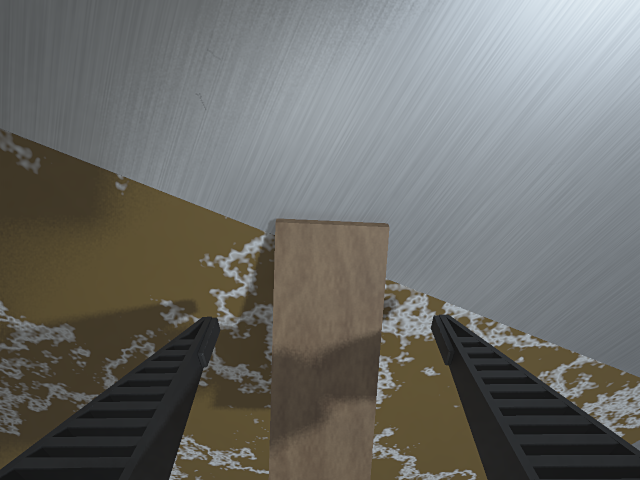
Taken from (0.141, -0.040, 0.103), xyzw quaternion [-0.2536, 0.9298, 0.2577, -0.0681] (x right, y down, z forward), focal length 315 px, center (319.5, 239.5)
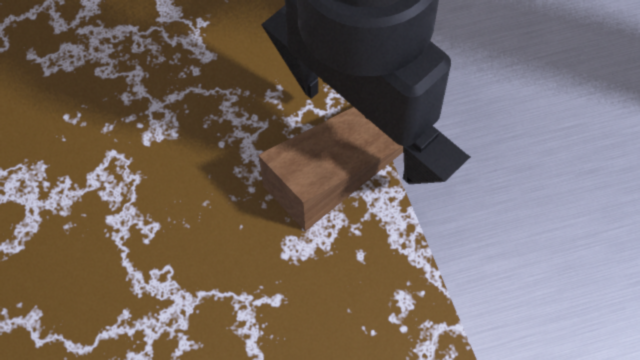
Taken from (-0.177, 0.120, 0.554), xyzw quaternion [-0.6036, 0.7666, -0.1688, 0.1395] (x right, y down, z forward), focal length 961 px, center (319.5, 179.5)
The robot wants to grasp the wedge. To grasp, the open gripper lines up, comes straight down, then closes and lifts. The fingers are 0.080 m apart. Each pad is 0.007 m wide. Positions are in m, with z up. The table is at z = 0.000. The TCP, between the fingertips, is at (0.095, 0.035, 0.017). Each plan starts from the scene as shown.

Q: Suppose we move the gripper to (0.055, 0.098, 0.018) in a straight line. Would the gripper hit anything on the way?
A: No

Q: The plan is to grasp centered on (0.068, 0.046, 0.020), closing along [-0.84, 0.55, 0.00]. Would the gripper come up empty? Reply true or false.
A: true

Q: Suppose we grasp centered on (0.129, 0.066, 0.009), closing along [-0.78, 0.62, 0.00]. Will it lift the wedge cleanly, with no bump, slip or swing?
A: No

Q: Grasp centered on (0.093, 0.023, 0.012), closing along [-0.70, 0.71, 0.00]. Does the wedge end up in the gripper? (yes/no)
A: no

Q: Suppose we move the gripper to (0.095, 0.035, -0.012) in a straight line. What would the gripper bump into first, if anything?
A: The table

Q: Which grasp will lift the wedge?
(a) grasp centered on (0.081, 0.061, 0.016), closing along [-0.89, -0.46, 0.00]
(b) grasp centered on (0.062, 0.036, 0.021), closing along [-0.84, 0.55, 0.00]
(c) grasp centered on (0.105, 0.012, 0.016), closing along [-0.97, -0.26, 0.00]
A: (a)
